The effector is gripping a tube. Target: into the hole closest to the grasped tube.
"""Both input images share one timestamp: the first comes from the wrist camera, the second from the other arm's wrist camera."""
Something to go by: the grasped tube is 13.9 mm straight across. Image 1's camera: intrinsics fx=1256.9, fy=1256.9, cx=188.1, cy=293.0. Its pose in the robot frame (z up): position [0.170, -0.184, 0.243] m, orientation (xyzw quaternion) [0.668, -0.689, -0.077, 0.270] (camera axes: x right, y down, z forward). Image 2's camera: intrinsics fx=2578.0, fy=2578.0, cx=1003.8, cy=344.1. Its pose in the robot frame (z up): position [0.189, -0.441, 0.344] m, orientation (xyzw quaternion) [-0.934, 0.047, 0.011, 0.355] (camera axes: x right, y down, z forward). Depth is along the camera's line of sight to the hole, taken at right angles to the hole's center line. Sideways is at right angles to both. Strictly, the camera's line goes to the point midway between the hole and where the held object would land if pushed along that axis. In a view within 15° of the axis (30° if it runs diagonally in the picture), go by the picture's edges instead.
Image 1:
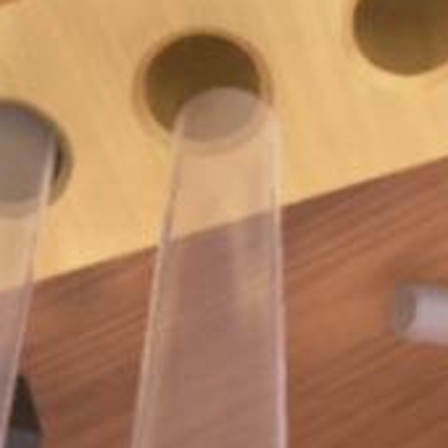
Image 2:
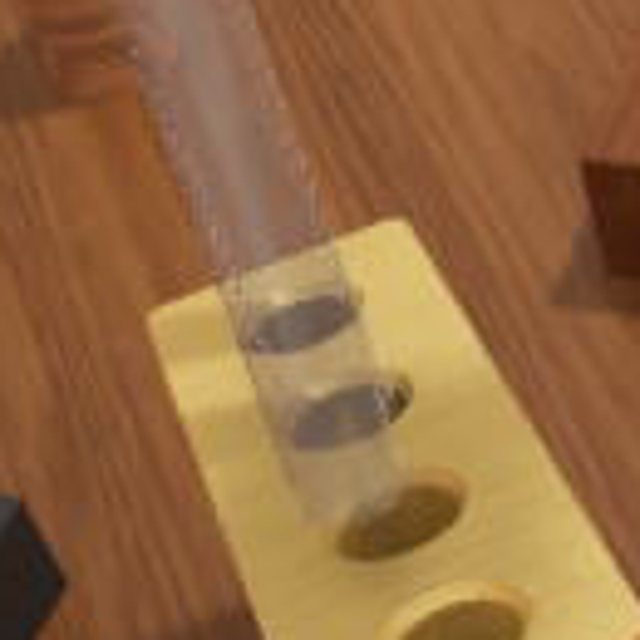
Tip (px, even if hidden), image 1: [226, 133]
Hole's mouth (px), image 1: [202, 94]
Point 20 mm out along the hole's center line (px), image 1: [203, 166]
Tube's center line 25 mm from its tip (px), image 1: [221, 226]
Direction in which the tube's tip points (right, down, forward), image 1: [0.05, -0.54, 0.84]
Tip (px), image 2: [355, 500]
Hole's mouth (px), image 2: [394, 512]
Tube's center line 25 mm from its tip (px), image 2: [296, 330]
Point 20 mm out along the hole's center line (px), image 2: [344, 385]
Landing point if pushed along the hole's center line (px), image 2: [368, 532]
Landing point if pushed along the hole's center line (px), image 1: [225, 115]
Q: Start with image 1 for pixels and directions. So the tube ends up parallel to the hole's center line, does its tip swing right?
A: No
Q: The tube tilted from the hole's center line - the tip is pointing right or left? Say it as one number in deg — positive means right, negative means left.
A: 3
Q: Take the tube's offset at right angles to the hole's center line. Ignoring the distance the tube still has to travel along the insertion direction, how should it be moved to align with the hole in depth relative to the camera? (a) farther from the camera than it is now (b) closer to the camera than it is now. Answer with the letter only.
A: b
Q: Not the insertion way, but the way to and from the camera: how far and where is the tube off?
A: 3.3 mm too far from the camera
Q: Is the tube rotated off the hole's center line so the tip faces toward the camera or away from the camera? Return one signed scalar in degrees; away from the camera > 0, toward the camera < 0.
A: 2
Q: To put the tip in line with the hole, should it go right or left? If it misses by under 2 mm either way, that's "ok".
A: Left
